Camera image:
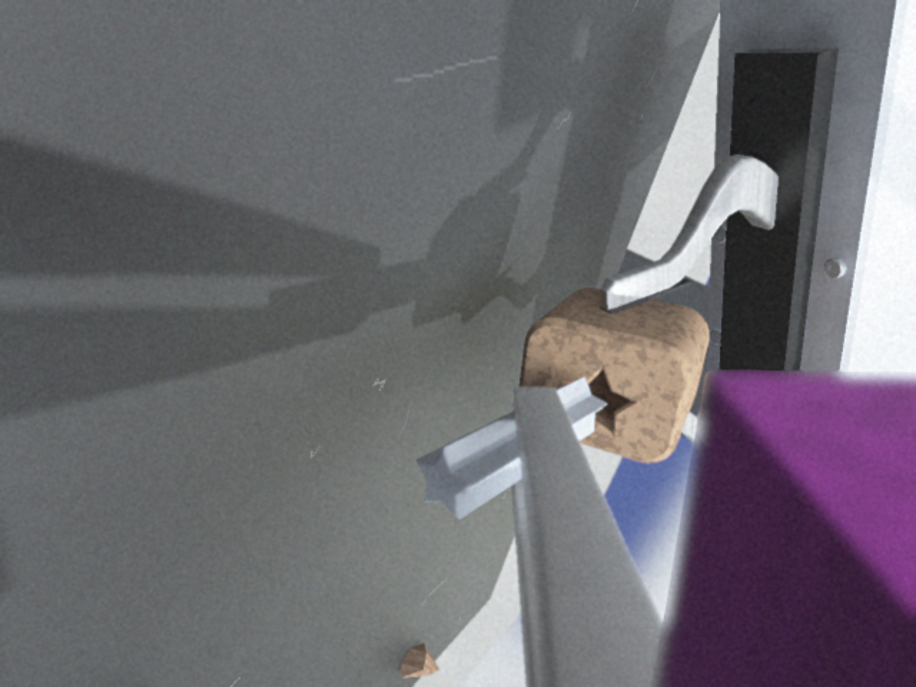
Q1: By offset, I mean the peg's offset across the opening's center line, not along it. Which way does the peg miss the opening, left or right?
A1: left
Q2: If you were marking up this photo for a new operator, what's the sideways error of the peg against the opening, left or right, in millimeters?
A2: Left, 2 mm
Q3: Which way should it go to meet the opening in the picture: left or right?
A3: Right
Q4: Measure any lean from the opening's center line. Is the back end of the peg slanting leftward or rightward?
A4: It slants leftward.
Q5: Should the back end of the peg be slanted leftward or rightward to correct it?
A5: It should be slanted rightward.
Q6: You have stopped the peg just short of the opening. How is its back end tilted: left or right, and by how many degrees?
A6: Left, 11°
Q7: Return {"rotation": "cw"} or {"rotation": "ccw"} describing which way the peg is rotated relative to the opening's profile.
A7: {"rotation": "ccw"}
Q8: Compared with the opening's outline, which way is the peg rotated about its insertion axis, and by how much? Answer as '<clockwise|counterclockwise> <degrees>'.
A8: counterclockwise 4
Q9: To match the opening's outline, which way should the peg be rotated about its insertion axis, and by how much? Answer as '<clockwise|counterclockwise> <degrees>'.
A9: clockwise 4
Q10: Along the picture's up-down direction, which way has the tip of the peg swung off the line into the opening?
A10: Downward
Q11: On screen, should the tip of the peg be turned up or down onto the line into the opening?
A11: up
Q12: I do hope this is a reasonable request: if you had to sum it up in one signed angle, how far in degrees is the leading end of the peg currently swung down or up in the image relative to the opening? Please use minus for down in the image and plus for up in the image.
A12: -5°
